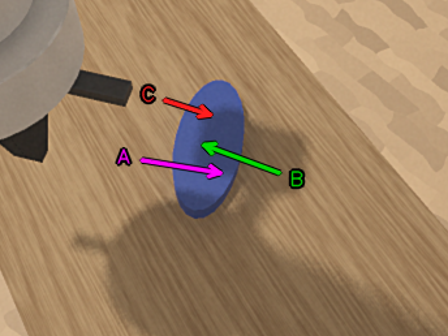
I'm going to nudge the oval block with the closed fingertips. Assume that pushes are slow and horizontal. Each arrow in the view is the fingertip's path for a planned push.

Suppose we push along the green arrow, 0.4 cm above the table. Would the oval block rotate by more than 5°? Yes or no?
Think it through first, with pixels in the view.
The push goes from (279, 172) to (204, 145).
In the view, it goes mostly left.
The center of mass is at (209, 145).
The push's line passes through the center of mass.
Pushing left, through the center of mass, slides it with almost no turn.
Answer: No
